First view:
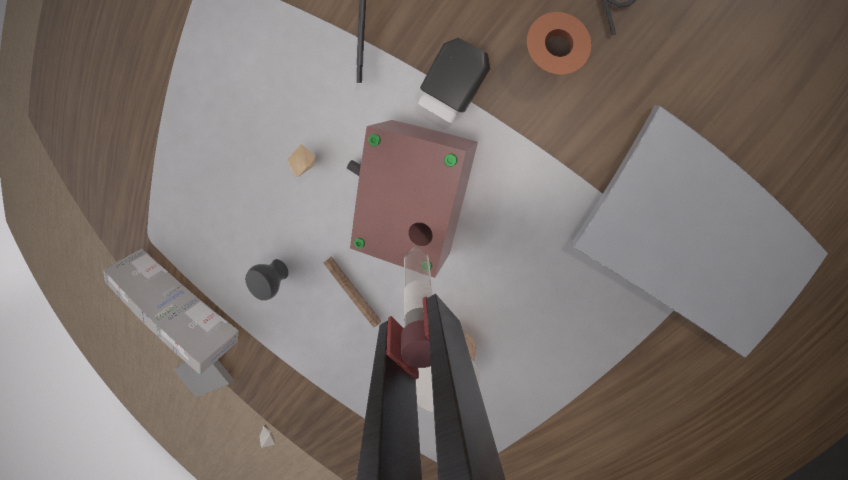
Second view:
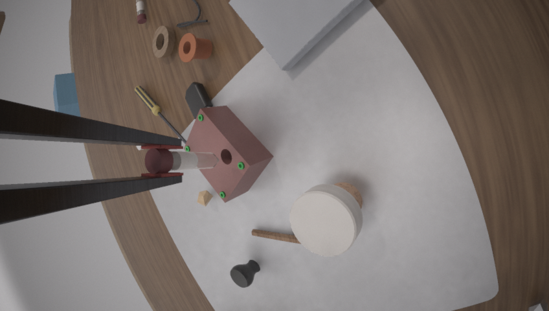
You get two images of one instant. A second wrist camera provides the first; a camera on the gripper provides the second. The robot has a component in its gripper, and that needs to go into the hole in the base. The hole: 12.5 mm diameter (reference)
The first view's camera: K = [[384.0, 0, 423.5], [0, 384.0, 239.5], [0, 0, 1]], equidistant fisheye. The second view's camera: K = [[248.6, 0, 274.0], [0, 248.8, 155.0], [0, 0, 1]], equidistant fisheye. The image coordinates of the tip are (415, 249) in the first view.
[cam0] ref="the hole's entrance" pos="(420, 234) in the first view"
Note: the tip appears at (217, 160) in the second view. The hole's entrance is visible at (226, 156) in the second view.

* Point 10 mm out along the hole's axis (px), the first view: (413, 242)
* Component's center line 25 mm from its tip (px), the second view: (197, 160)
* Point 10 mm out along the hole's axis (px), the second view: (216, 159)
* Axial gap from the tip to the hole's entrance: 11.8 mm
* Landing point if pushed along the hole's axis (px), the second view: (228, 156)
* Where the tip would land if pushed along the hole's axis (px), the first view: (423, 239)

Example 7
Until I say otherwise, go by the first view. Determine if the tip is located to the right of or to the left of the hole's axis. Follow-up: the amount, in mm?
Right, 1.7 mm

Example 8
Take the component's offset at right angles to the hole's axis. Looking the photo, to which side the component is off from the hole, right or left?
Right

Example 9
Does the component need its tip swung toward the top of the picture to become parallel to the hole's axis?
No

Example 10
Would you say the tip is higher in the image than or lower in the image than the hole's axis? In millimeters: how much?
Lower, 2.4 mm

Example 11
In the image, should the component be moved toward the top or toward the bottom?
Top

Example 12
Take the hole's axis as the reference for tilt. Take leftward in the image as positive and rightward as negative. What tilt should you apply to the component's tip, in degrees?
-20°

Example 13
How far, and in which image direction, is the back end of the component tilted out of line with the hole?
20° to the right

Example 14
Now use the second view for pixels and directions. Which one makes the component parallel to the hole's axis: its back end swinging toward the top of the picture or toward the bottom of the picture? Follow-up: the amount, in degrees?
Down, 9 degrees
